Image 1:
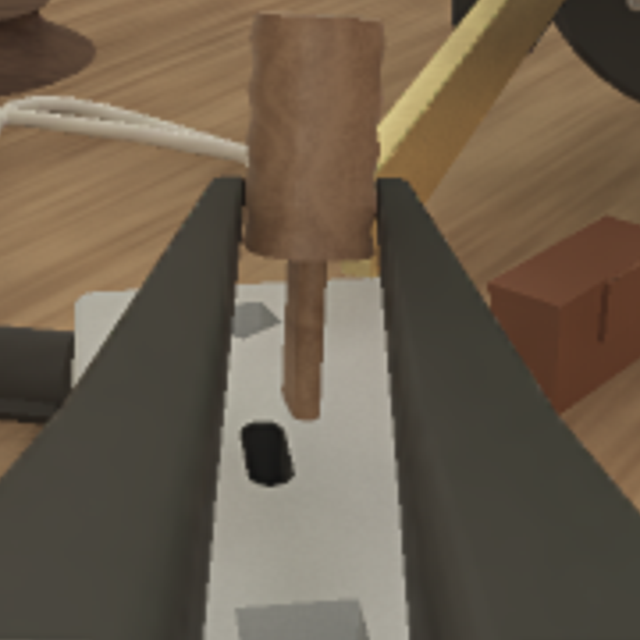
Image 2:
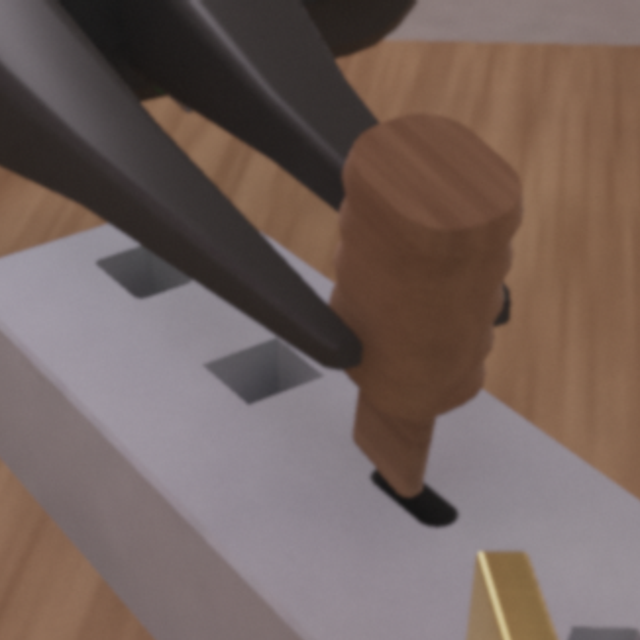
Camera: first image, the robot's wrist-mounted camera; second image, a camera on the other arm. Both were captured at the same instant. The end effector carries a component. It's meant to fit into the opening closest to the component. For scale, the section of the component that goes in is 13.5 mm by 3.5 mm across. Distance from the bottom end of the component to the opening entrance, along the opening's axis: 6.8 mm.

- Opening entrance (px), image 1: (266, 452)
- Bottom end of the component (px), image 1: (300, 406)
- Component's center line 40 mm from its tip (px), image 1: (314, 92)
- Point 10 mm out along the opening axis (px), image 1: (266, 384)
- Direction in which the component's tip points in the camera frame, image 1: [-0.04, 0.99, 0.15]
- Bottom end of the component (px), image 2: (386, 463)
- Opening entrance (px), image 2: (413, 495)
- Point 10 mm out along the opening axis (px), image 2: (416, 435)
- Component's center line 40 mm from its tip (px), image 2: (424, 235)
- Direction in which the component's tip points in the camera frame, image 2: [0.00, 0.60, 0.80]
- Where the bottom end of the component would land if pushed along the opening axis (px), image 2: (385, 503)
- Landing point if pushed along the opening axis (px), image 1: (300, 453)

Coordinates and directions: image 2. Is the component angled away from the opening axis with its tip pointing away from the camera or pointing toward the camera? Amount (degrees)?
Away, 14°

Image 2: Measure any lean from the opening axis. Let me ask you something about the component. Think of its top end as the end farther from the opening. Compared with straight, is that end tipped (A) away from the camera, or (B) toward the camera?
B

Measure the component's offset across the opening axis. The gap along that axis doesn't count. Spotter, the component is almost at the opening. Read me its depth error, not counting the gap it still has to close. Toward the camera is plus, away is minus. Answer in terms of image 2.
+2.0 mm

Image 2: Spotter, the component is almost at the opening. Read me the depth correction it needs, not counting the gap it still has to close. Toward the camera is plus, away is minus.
-2.0 mm

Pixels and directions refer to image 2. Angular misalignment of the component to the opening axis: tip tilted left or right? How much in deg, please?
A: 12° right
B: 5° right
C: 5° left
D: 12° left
C

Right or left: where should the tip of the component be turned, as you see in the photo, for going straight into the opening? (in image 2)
right

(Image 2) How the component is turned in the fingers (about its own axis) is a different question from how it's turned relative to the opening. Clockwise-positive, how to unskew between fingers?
+9°

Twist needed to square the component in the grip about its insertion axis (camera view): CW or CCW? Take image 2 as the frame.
CW

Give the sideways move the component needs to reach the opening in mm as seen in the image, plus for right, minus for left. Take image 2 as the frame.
+3.8 mm

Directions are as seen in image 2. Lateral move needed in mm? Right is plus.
3.8 mm
